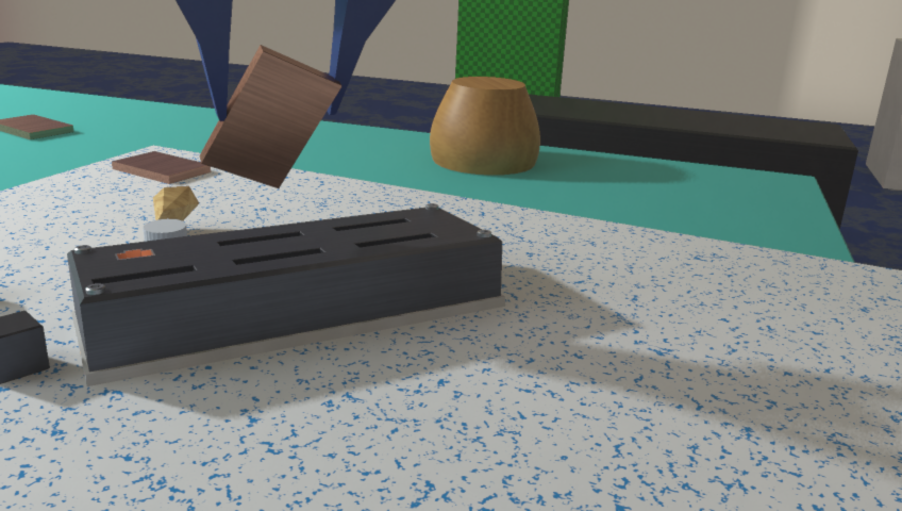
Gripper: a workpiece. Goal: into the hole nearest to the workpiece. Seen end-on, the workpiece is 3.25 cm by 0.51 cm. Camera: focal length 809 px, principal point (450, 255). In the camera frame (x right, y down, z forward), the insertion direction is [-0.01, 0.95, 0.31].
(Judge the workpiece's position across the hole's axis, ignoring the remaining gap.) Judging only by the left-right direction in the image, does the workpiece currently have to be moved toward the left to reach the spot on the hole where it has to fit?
No

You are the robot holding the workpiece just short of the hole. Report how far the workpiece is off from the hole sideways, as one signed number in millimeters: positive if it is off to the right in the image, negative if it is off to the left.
-6.5 mm

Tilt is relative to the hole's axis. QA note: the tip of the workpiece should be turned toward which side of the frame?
Right

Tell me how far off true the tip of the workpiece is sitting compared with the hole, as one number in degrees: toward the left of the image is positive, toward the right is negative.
29.3°

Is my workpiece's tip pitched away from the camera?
Yes.

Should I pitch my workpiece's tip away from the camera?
No.

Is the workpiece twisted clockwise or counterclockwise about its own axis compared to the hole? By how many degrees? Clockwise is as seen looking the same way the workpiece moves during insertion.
0.0°

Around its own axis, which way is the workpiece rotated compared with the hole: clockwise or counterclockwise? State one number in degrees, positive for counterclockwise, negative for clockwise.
0.0

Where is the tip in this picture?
(239, 173)

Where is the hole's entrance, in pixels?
(261, 238)

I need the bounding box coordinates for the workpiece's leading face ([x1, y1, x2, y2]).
[199, 156, 278, 189]

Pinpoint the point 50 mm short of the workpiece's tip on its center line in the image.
(302, 66)

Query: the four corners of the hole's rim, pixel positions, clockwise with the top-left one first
(217, 241), (299, 231), (304, 235), (220, 245)

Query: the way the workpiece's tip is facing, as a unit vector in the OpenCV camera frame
[-0.55, 0.73, 0.40]

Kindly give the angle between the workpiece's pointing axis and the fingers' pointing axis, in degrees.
24.2°

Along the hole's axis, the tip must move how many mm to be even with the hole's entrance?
27.1 mm

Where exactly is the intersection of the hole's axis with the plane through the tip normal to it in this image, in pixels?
(257, 171)

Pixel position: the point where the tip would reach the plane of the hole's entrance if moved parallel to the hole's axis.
(244, 240)

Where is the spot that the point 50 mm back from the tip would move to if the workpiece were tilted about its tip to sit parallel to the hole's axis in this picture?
(230, 38)
